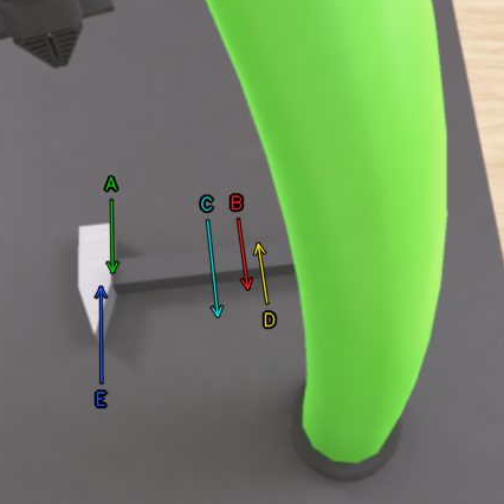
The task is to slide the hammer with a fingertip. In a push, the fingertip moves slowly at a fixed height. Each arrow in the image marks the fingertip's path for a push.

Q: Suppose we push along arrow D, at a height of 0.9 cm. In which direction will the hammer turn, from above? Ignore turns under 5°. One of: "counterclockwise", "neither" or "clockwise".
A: counterclockwise
